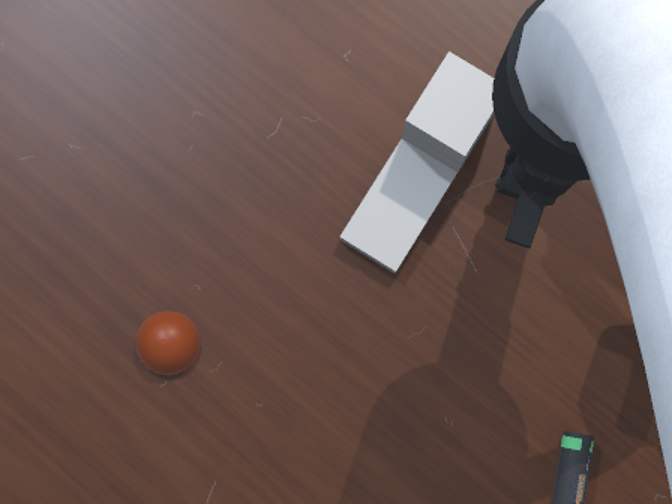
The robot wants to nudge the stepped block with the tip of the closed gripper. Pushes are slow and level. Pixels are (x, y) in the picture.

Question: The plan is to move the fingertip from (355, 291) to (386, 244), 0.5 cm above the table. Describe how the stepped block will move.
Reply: It slides along with almost no turn.
